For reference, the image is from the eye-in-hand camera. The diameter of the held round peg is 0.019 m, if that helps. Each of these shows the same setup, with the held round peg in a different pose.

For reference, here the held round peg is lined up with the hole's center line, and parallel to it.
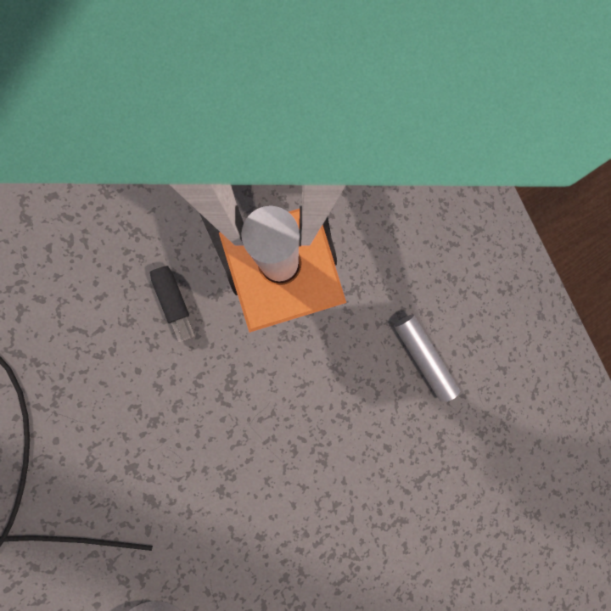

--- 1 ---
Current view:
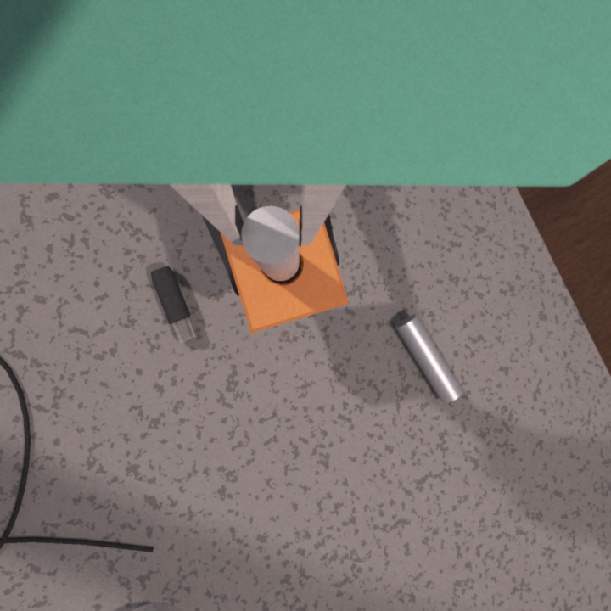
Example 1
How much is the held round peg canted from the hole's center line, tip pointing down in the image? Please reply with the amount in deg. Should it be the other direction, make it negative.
-0.1
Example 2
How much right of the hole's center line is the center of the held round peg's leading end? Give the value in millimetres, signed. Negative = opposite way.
-0.6

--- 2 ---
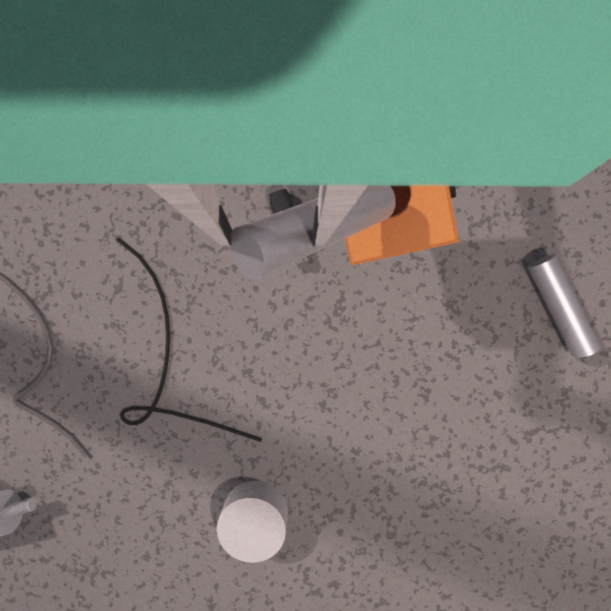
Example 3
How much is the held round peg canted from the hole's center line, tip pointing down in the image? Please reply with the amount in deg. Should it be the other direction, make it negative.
-17.1
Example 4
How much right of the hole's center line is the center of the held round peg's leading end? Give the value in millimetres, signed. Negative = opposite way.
-2.9

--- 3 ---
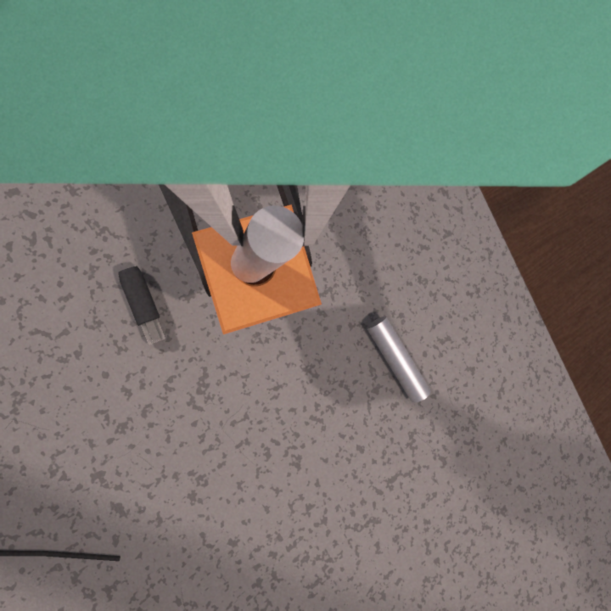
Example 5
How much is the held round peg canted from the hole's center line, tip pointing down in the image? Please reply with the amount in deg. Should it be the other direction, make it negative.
0.6
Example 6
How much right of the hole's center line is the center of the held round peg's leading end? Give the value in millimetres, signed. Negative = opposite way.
-2.2

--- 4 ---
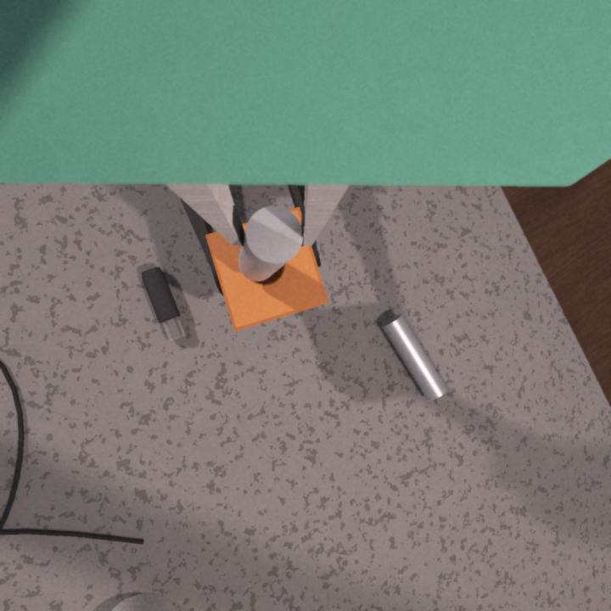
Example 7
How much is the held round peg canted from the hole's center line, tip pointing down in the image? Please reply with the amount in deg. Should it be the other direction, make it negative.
0.2
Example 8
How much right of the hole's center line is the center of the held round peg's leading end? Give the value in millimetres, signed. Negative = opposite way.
-2.6

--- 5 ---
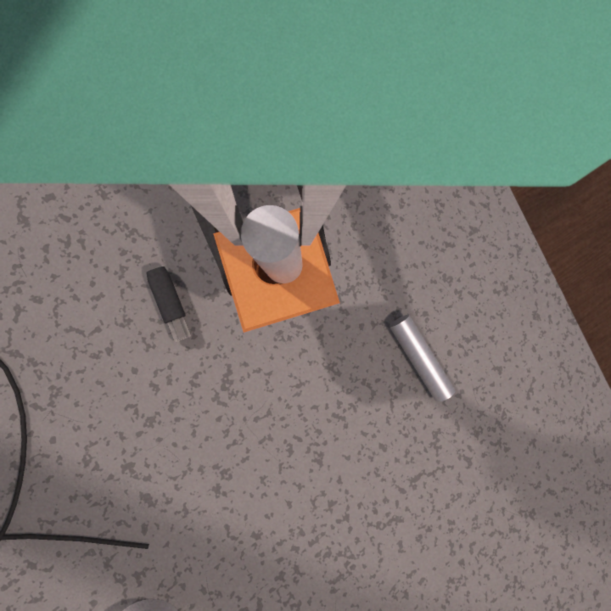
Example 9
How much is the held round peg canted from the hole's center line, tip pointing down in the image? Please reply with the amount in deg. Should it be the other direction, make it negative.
1.1
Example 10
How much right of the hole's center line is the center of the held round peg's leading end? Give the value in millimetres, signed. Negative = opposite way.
5.4

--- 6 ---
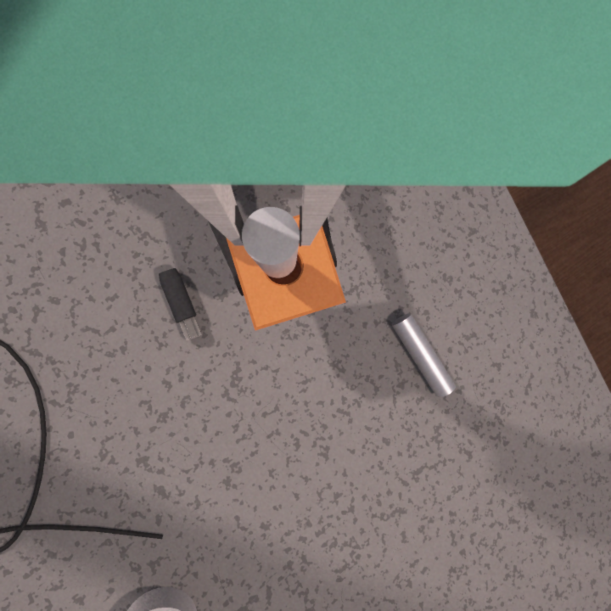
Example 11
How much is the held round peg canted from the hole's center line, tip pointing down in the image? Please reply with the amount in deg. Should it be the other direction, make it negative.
-1.6
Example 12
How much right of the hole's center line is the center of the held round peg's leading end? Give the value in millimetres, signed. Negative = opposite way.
-2.2

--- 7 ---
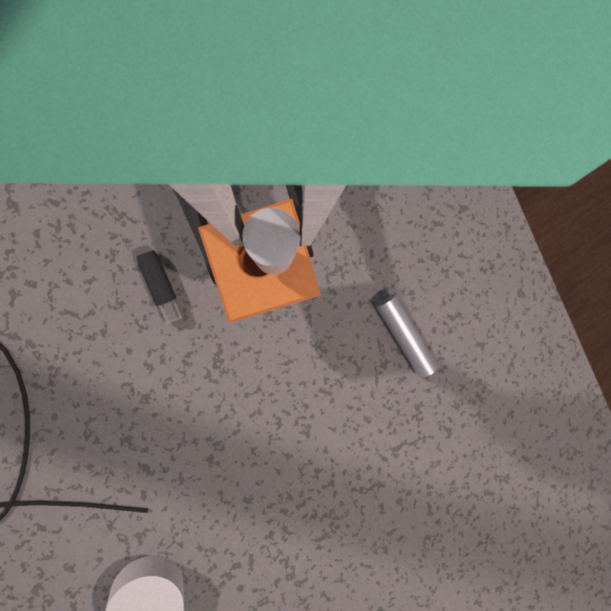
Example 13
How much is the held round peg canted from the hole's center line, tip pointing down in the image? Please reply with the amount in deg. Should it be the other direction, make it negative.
2.7
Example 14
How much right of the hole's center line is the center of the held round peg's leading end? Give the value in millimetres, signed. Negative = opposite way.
9.8
